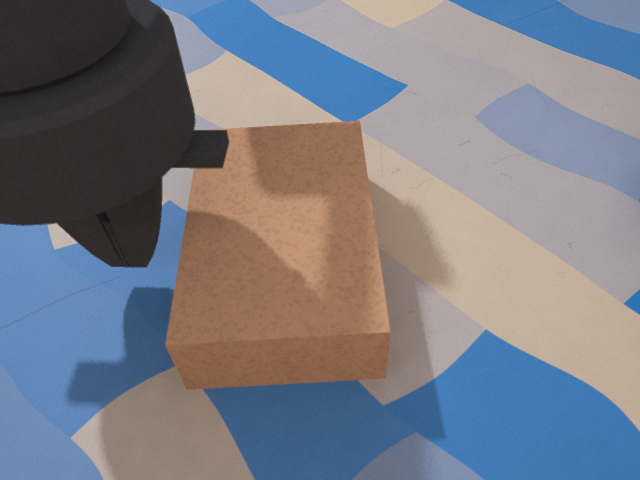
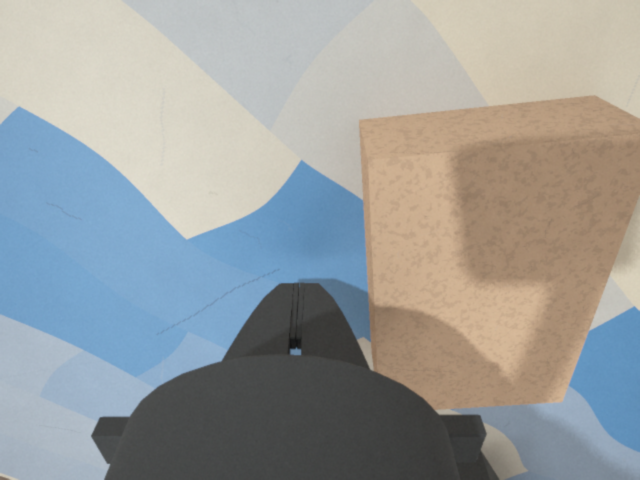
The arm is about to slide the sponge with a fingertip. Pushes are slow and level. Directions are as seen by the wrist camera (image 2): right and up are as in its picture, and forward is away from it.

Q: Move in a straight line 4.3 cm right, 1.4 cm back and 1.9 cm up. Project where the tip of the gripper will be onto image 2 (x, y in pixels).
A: (423, 235)

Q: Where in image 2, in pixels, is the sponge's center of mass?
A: (471, 276)

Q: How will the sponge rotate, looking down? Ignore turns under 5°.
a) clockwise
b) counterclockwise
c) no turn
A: a
